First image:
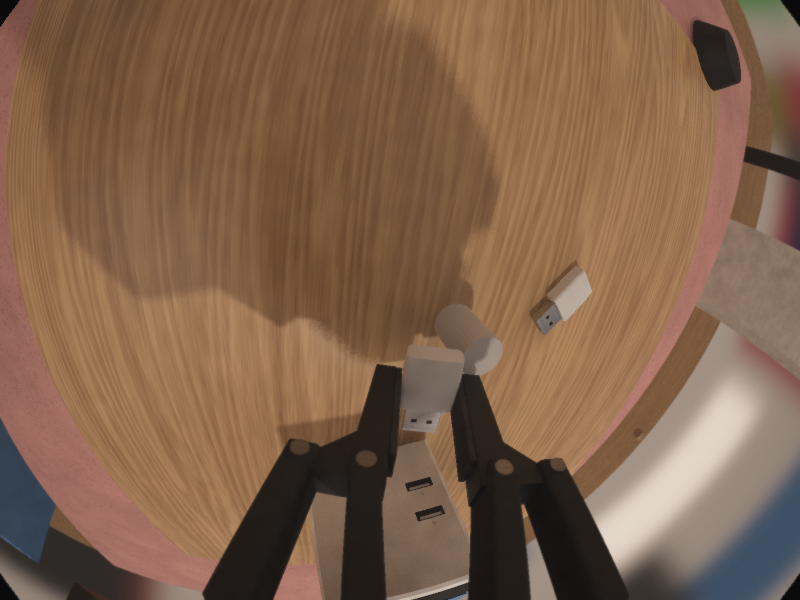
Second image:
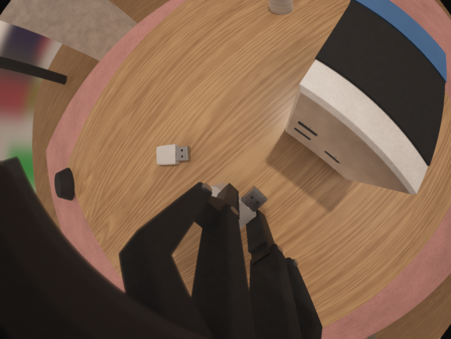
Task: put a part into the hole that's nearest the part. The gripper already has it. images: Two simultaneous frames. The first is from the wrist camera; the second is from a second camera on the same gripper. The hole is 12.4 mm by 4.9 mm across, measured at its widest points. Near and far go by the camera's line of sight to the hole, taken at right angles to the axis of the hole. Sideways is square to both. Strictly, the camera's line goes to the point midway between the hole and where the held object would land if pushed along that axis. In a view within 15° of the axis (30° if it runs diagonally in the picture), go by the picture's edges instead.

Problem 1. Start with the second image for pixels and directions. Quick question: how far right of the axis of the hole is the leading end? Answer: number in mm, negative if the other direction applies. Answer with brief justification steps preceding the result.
Leading end at (261, 192), hole at (302, 134)
Gap along the axis ≈ 44.4 mm
Pushed straight in, it lands at (302, 134)
Its miss has a component of 0.2 px right
Scale that way ≈ 1.62 px/mm
Offset = 0.2 / 1.62 = 0.1 mm
So: 0.1
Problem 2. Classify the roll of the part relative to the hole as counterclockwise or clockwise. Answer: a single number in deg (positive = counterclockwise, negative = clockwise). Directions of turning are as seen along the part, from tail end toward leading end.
-18
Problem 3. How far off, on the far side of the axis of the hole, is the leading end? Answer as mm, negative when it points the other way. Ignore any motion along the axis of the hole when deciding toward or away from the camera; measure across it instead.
0.1
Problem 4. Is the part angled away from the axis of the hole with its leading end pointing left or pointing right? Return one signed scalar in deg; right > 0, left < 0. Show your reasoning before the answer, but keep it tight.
Leading end at (261, 192)
10 mm back along its center line: (249, 203)
If it were straight, that would be at (251, 204)
The difference has a component of 2.7 px left
At about 1.57 px/mm, that's 2.7 / 1.57 = 1.7 mm
Its tail end leans asin(1.7 / 10) = 10° that way, so its leading end points right
So: 10
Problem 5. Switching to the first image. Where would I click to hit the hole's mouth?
(419, 484)
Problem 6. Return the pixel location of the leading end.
(418, 427)
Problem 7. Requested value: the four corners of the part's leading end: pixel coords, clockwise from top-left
(402, 421), (434, 424), (435, 433), (401, 430)
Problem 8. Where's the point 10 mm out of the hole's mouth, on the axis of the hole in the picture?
(419, 474)
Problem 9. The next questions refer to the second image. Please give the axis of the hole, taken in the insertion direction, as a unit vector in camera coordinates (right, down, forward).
[0.56, -0.81, -0.18]
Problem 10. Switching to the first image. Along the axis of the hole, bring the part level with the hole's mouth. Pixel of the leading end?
(418, 484)
